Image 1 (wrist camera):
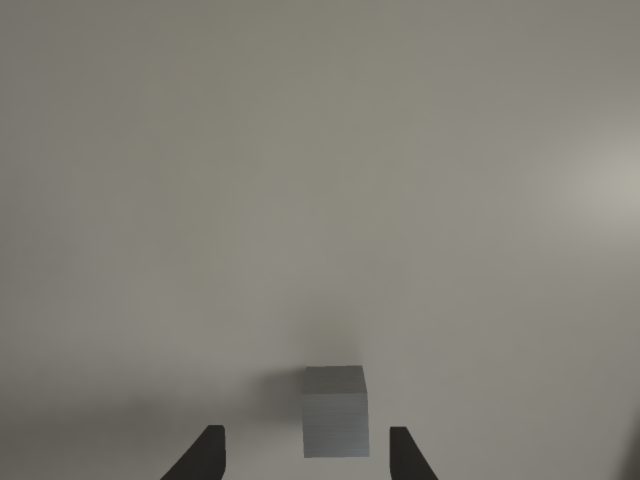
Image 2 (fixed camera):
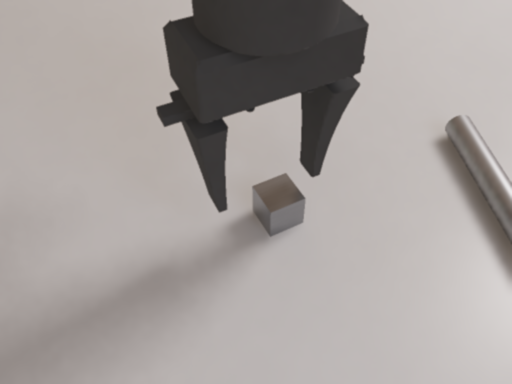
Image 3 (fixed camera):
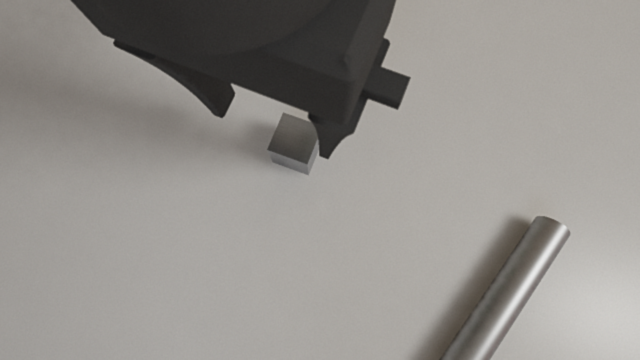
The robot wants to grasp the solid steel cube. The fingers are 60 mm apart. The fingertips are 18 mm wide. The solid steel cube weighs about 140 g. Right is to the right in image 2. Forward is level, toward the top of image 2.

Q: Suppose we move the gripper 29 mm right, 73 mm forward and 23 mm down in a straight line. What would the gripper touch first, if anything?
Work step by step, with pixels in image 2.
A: Path of the gripper's tip: (265, 185) to (301, 134)
Height above the table: 39 mm to 16 mm
Nothing is in the way.
Answer: Nothing
